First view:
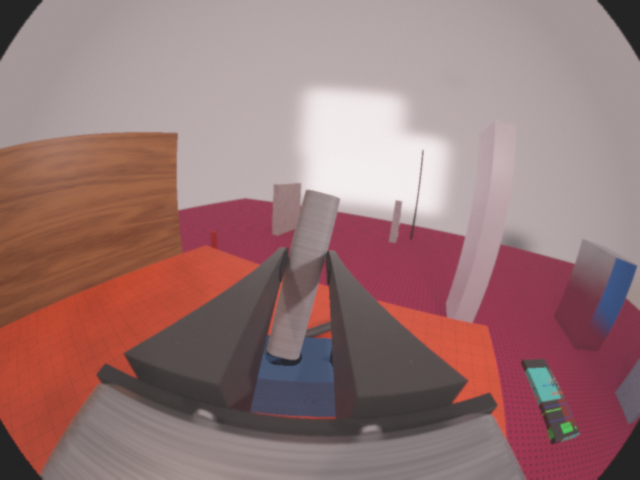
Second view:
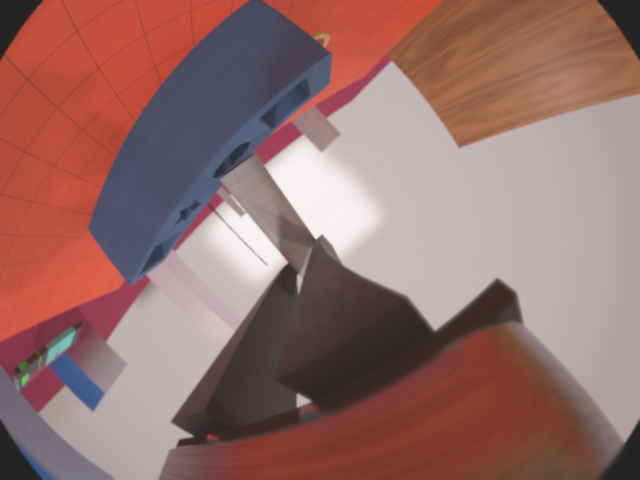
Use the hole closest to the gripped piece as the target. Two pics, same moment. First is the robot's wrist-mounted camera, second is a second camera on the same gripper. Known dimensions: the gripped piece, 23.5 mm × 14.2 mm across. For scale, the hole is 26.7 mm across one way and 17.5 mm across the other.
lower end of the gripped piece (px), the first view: [283, 352]
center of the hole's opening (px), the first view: [283, 356]
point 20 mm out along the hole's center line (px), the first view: [283, 337]
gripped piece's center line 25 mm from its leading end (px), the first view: [290, 322]
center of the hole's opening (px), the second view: [231, 160]
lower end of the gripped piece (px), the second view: [237, 165]
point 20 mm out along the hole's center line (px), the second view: [256, 187]
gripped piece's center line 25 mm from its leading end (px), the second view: [263, 201]
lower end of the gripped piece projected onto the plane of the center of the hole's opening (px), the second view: [231, 159]
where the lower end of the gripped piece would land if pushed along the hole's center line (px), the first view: [283, 356]

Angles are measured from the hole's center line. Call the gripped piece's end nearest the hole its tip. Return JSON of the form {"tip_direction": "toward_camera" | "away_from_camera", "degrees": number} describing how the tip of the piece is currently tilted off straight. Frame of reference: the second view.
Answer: {"tip_direction": "toward_camera", "degrees": 19}

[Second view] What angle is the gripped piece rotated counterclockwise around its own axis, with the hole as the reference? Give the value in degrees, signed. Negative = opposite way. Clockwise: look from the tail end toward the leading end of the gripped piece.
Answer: -1

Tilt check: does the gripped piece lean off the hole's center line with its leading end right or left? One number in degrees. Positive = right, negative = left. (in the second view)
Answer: 6

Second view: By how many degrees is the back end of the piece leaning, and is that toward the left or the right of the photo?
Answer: 6°, toward the left.

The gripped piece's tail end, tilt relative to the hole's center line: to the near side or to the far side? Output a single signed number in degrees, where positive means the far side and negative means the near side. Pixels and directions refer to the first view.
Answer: 15

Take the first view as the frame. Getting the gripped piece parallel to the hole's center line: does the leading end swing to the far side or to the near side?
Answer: far side
